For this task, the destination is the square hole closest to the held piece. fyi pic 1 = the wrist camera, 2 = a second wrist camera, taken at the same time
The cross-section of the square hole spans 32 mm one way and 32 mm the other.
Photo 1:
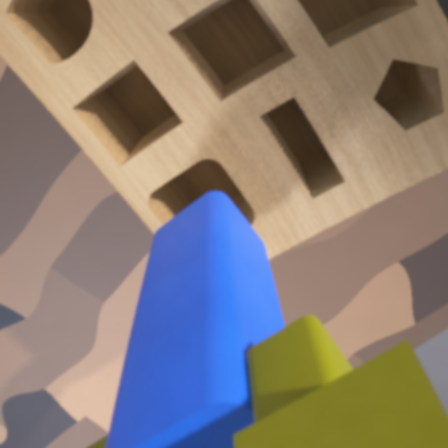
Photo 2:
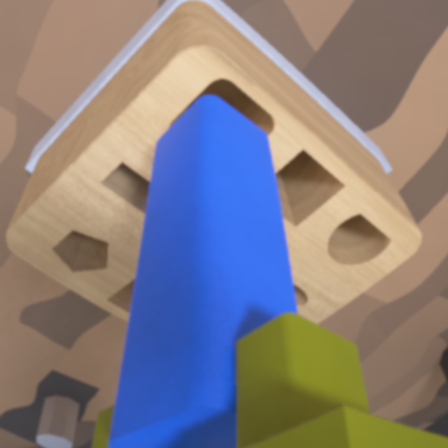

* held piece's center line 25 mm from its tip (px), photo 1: (209, 275)
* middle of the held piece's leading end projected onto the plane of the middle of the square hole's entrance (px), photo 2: (208, 117)
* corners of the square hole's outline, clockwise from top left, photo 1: (141, 199), (212, 152), (261, 220), (191, 261)
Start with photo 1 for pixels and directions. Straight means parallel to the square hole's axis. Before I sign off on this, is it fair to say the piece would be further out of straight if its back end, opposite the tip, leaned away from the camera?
No
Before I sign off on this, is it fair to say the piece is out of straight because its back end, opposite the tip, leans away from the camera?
No
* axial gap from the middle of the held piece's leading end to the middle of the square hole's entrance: 19.4 mm
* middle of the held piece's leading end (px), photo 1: (209, 243)
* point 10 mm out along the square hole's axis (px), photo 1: (199, 219)
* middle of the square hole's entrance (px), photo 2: (222, 127)
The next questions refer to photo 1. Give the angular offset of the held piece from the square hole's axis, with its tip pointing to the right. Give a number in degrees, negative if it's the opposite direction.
-2.9
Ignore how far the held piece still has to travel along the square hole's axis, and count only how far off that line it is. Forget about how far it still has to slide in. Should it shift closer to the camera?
Yes
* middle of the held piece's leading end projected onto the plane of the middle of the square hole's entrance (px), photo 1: (212, 222)
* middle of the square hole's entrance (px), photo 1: (201, 209)
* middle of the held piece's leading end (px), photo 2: (212, 144)
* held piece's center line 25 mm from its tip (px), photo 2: (212, 191)
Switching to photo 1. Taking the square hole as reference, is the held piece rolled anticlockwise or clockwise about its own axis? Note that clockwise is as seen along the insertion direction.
anticlockwise
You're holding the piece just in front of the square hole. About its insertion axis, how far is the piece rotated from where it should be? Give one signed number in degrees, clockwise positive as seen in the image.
-2.7°
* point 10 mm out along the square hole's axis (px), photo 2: (224, 141)
